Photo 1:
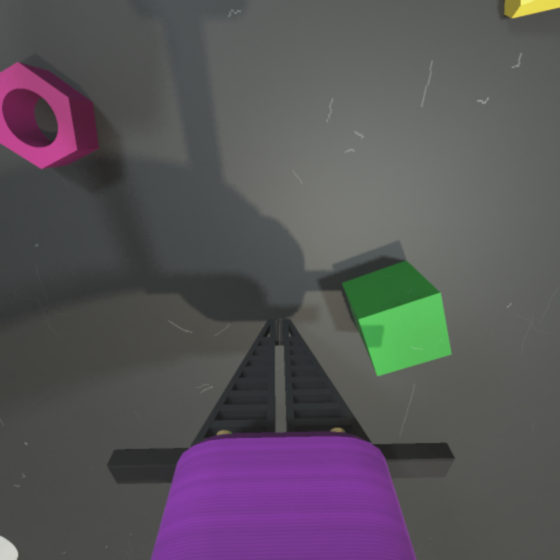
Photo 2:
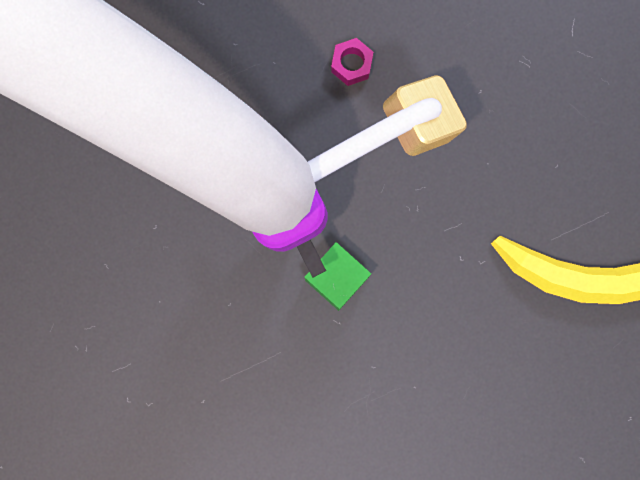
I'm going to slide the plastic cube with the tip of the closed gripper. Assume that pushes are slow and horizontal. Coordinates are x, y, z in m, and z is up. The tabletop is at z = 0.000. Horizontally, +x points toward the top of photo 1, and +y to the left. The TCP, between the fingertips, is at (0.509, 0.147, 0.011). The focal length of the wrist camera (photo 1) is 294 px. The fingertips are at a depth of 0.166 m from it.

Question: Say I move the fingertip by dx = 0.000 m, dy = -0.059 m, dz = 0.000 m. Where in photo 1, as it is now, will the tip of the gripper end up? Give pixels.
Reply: (383, 322)

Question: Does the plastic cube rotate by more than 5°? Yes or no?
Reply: Yes

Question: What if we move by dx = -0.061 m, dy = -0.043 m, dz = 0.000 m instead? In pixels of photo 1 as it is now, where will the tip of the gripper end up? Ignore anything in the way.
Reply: (345, 399)

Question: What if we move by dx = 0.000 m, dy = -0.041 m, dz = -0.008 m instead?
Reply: (348, 314)

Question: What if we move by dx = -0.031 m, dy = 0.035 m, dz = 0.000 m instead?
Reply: (221, 364)

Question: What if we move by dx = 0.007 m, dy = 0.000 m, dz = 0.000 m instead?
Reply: (279, 311)
